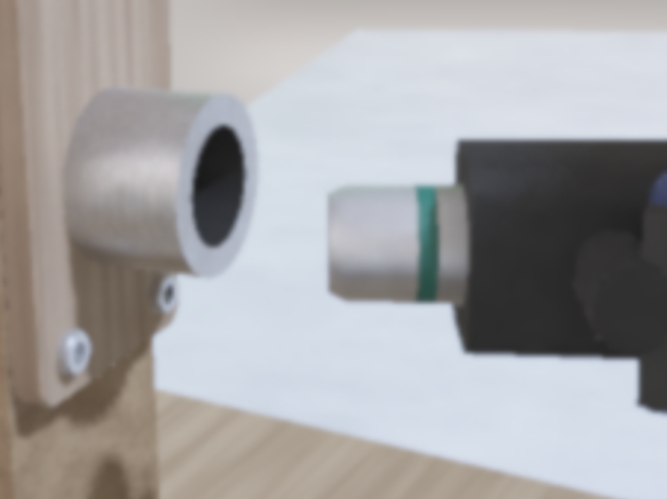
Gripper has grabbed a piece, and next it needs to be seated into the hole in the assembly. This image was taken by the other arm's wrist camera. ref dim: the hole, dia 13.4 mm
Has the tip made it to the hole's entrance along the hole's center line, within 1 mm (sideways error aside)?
No
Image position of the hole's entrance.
[219, 186]
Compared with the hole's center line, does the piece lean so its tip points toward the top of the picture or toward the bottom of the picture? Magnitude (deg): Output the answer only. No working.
6° down
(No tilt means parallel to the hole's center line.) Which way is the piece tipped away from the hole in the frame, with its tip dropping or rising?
dropping
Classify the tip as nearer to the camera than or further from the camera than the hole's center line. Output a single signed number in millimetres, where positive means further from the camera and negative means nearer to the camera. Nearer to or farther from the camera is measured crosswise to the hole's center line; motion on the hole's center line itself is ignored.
-1.4
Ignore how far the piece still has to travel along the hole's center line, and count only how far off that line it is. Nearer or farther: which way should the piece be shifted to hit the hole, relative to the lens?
Farther
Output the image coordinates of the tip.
[328, 243]
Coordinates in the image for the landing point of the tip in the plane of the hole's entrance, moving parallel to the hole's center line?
[209, 227]
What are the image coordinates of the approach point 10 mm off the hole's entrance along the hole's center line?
[308, 195]
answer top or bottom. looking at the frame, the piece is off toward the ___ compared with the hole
bottom
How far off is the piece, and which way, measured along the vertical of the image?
4.5 mm toward the bottom
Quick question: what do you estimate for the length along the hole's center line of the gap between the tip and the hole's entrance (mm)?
13.1
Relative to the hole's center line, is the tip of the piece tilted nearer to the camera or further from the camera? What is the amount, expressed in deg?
21° nearer
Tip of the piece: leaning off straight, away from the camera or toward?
Toward
